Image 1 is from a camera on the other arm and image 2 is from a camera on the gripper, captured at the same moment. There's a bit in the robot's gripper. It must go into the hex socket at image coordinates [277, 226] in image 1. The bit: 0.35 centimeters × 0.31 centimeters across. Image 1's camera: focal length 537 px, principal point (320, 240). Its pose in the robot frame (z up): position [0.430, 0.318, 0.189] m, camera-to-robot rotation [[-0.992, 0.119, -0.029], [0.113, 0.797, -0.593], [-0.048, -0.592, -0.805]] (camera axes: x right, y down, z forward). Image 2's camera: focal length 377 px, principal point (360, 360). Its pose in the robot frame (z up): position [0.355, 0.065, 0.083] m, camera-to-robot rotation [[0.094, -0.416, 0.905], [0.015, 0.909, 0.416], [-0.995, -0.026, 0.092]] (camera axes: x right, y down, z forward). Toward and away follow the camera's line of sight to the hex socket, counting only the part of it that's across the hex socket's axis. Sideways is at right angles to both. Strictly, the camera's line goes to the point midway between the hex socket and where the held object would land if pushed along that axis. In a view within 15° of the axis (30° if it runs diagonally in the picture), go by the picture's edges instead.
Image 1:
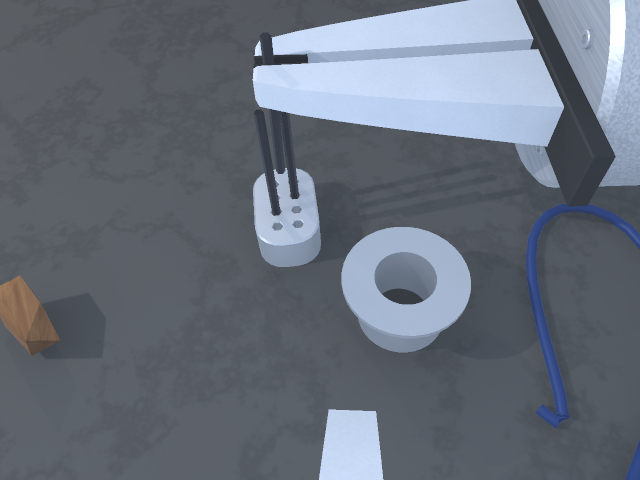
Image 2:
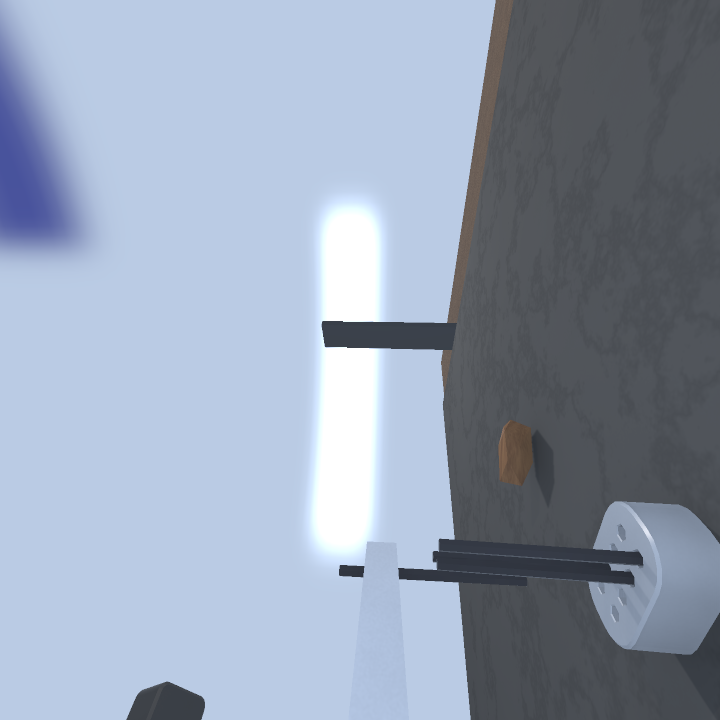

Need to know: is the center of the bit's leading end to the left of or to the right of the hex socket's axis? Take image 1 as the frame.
right

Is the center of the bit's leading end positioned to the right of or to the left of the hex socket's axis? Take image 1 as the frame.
right

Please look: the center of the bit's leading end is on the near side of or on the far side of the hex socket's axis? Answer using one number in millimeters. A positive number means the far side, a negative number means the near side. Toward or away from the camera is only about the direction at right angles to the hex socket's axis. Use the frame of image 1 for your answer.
5.8

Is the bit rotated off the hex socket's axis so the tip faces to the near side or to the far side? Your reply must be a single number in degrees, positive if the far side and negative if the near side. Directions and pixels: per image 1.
-0.1

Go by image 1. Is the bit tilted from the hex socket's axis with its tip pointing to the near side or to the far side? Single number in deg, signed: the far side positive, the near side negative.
-0.1

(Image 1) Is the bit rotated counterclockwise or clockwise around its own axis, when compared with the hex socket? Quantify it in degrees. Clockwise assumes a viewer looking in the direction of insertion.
Unclear from this view: somewhere between 19.0° clockwise and 10.0° counterclockwise. A closer look or another angle would help.

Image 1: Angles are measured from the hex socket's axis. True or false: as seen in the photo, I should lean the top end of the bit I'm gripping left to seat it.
True

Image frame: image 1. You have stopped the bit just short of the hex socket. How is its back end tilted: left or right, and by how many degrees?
Right, 1.6°
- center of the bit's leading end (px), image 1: (280, 171)
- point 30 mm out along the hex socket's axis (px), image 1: (268, 175)
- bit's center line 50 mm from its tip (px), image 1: (267, 56)
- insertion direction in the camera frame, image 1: [0.05, 0.59, 0.80]
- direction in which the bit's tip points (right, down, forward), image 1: [0.02, 0.60, 0.80]
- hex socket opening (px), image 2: (600, 586)
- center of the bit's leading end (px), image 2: (525, 580)
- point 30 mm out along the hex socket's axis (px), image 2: (503, 578)
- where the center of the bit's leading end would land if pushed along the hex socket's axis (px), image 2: (613, 587)
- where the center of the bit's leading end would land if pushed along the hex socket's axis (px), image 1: (287, 213)

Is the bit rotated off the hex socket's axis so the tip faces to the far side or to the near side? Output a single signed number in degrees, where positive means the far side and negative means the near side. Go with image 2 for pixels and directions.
1.1
